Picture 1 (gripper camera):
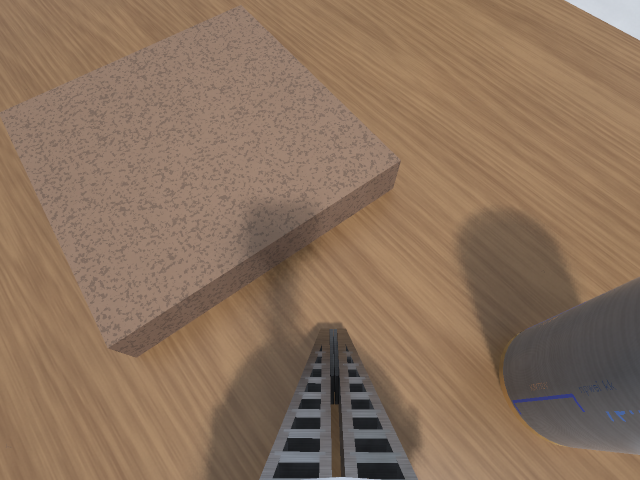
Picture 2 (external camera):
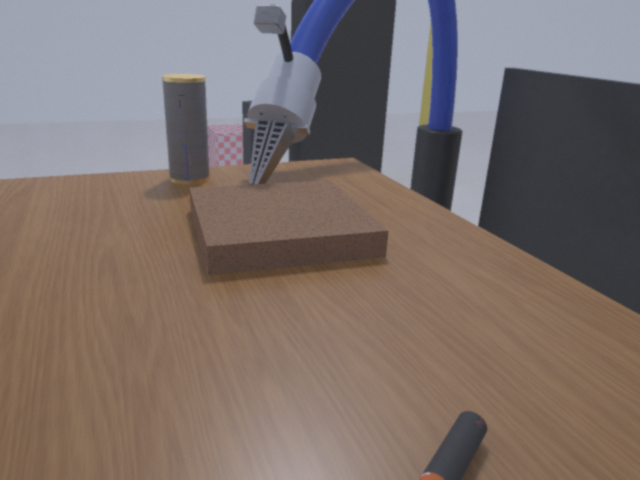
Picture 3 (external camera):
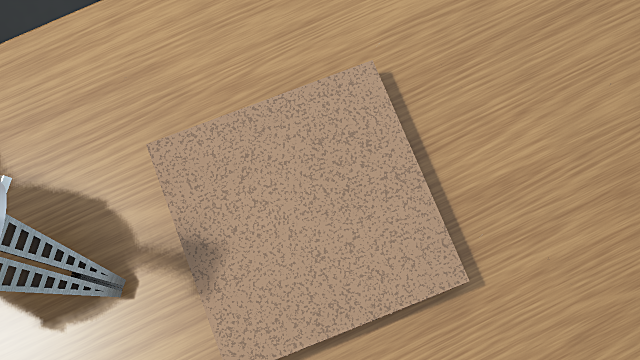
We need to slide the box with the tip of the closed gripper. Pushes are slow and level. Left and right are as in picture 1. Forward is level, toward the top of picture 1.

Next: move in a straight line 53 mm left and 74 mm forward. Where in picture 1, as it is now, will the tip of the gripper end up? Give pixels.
[237, 209]

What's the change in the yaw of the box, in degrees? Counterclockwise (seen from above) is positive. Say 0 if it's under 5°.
0
